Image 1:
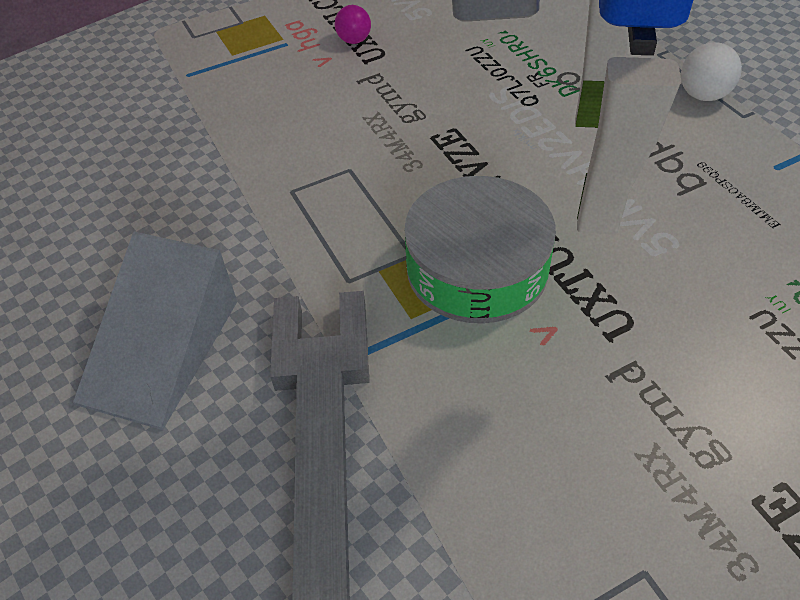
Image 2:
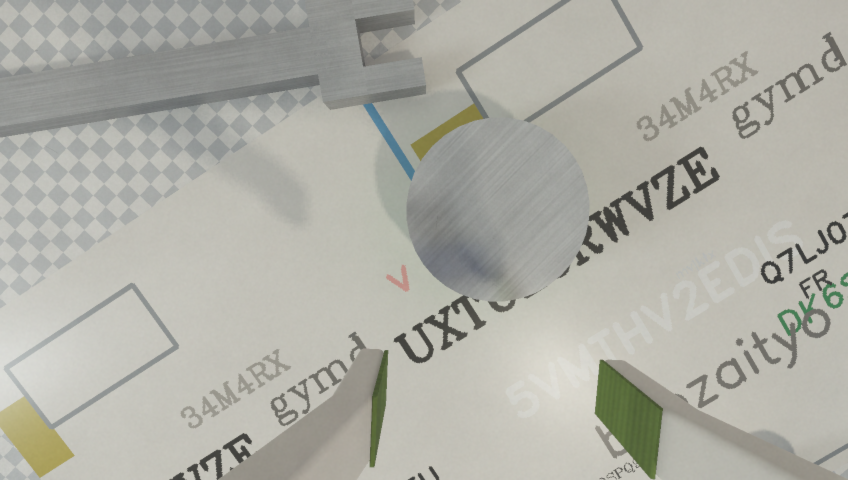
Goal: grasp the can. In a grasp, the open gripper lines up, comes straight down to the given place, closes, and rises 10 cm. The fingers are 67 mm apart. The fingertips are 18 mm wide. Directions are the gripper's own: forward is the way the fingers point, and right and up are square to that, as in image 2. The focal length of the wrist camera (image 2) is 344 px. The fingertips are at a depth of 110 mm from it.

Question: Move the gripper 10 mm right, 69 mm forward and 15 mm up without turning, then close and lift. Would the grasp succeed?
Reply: No

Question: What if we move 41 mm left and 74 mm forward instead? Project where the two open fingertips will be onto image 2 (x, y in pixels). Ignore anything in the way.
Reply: (324, 307) and (450, 313)

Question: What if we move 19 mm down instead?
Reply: (384, 434) and (591, 442)
